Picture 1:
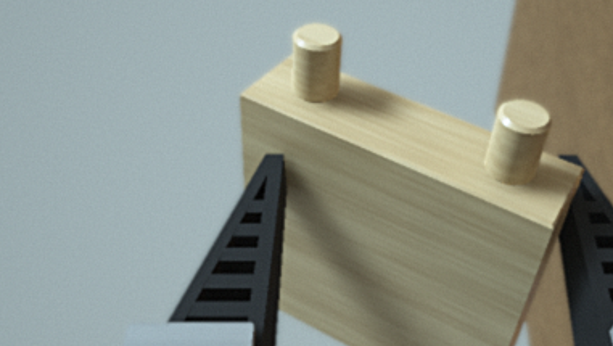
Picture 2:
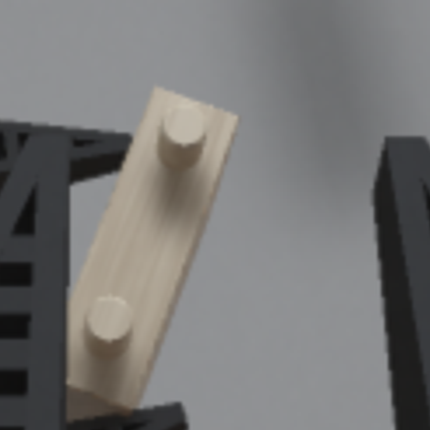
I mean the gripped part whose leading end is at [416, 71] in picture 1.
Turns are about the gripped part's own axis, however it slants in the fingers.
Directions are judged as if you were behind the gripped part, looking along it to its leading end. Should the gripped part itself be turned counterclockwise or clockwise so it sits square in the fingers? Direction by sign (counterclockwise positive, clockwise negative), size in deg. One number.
-29

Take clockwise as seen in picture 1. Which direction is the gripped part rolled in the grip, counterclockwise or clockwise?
clockwise

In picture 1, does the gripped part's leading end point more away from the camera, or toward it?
toward

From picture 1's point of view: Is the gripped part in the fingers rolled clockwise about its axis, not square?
yes
